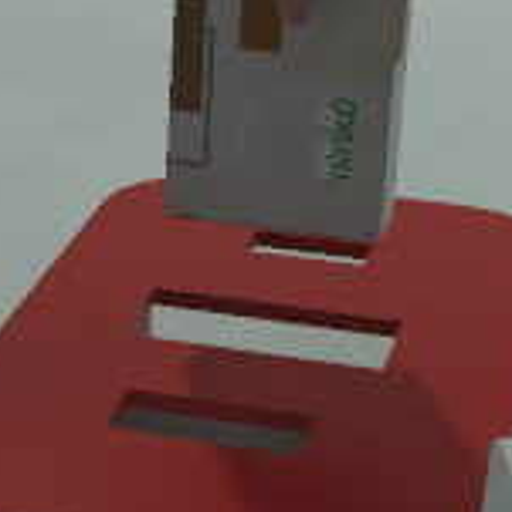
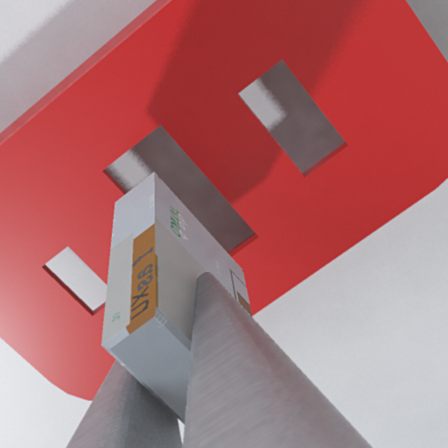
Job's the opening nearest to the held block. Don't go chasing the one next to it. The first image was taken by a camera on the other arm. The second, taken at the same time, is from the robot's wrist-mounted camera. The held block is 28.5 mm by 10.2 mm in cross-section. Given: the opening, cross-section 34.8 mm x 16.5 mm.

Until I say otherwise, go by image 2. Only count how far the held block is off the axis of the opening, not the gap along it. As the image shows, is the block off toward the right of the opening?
No
